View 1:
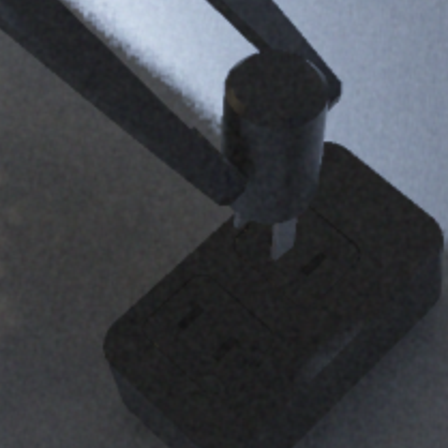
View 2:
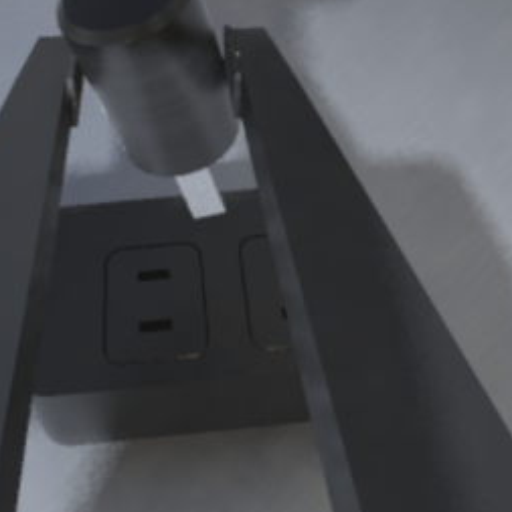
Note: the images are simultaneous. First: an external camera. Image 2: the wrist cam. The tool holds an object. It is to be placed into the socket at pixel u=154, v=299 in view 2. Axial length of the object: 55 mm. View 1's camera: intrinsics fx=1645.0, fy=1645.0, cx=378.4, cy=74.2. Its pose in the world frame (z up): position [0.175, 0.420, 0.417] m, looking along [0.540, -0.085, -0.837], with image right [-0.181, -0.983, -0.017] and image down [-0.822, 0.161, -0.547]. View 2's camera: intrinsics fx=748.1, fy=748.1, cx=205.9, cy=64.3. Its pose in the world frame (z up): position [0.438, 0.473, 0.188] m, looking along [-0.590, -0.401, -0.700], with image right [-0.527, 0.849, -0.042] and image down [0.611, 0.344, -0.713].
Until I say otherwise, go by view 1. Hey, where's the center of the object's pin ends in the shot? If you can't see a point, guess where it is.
[263, 236]
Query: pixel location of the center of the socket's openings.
[296, 249]
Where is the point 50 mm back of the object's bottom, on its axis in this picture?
[275, 100]
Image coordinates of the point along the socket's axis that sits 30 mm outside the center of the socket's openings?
[289, 193]
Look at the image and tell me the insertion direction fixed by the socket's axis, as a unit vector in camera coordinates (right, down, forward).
[0.02, 0.55, 0.84]
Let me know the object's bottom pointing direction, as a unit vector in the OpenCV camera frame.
[-0.10, 0.67, 0.74]
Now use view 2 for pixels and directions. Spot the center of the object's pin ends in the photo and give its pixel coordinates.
[207, 186]
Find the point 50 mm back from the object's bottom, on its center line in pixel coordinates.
[132, 10]
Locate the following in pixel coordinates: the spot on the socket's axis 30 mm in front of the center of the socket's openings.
[141, 226]
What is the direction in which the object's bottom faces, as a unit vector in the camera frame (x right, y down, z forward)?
[0.24, 0.67, 0.70]
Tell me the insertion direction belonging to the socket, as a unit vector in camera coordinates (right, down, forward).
[0.04, 0.71, 0.70]
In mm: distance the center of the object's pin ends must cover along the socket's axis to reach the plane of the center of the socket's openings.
34.1 mm
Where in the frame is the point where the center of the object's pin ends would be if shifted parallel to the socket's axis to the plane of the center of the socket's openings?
[213, 272]
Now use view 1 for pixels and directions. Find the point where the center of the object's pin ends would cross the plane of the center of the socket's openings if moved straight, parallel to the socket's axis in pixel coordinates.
[273, 297]
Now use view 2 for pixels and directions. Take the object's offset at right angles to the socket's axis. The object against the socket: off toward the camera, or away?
away
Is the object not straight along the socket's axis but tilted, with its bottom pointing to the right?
yes
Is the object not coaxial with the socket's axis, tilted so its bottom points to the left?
no
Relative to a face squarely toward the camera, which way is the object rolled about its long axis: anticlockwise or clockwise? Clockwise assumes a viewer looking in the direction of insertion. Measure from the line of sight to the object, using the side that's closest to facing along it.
clockwise
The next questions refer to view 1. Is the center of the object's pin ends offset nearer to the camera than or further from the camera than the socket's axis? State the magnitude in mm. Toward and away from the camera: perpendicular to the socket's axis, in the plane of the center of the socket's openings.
nearer, 12.9 mm
